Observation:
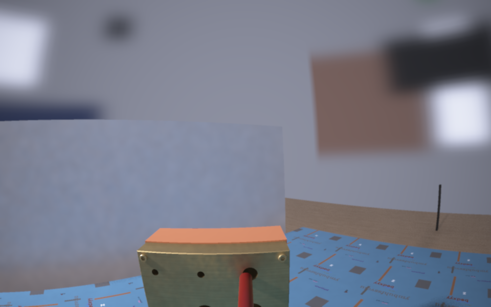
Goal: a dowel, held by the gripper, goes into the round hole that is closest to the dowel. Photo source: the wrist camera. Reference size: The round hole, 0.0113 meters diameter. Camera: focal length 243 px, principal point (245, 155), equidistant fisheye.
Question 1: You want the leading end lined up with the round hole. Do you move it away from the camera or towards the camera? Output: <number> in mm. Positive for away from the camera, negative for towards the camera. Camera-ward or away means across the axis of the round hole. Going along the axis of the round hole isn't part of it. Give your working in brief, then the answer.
Leading end at (245, 277), round hole at (250, 274)
Gap along the axis ≈ 0.2 mm
Pushed straight in, it lands at (245, 277)
Its miss has a component of 3.4 px away from the camera
Scale that way ≈ 1.15 px/mm
Offset = 3.4 / 1.15 = 3.0 mm
Answer: -3.0

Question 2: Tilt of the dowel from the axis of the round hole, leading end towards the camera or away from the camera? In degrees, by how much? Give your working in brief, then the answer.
If it were straight, the dowel would be seen about 29° from end-on
It's seen about 29° from end-on
Its tail end leans 29 - 29 = 0°
Answer: 0°
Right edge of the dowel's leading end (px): (251, 277)
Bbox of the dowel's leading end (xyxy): [240, 272, 251, 282]
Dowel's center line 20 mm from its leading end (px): (245, 291)
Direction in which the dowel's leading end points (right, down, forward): [0.00, 0.00, 1.00]
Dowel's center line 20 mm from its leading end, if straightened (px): (245, 291)
